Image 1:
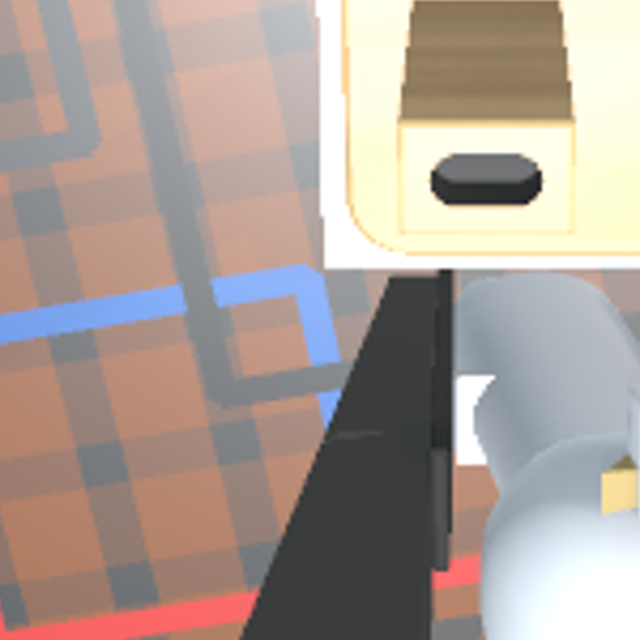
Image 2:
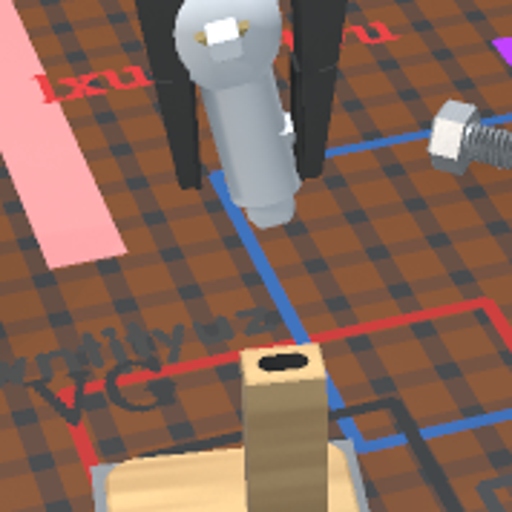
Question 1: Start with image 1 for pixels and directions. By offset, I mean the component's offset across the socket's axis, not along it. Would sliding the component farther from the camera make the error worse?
No
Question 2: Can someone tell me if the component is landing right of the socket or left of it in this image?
It's landing right of it.
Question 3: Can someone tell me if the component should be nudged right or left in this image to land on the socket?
It should be nudged left.
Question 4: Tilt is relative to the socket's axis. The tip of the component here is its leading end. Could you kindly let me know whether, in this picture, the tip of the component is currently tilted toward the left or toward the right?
The tip is tilted toward the left.
